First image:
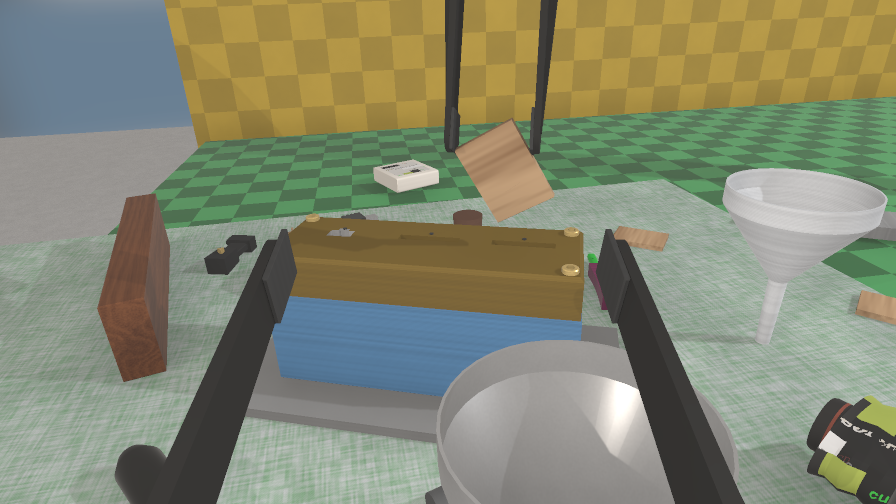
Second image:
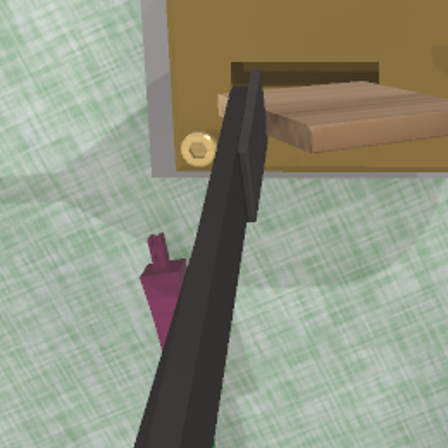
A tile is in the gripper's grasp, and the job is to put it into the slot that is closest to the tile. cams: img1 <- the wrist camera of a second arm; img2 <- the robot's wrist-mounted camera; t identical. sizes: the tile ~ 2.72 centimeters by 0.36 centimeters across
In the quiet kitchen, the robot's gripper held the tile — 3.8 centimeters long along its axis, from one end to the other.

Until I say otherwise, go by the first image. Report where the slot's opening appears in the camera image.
(523, 244)
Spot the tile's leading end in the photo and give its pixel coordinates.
(525, 208)
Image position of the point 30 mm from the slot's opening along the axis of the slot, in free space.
(525, 179)
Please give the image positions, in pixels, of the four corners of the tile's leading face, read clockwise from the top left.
(498, 219), (554, 193), (554, 197), (498, 222)
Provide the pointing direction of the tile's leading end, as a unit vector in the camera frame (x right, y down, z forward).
[0.52, 0.78, 0.35]
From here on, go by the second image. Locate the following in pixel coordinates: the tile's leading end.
(293, 97)
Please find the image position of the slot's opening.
(305, 74)
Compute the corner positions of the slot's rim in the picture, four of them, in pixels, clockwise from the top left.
(230, 61), (379, 62), (379, 87), (231, 86)
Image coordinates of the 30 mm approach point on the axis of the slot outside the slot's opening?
(288, 112)
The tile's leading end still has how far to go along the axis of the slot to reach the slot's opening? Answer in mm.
17 mm
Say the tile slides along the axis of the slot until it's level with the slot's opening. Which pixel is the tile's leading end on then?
(302, 77)
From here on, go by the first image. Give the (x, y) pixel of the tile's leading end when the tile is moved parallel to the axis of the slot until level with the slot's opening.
(524, 243)
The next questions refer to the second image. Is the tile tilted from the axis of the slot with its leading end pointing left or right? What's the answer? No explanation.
Left
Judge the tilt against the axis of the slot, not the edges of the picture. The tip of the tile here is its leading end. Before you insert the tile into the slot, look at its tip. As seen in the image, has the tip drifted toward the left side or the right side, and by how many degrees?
The left side, 29 degrees
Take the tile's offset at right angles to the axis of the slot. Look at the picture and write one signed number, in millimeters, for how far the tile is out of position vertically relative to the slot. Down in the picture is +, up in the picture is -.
+1 mm
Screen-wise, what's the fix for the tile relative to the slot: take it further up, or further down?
Take it further up on the screen.
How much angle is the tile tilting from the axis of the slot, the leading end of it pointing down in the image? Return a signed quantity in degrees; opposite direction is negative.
5
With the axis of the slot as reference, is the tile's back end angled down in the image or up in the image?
Up
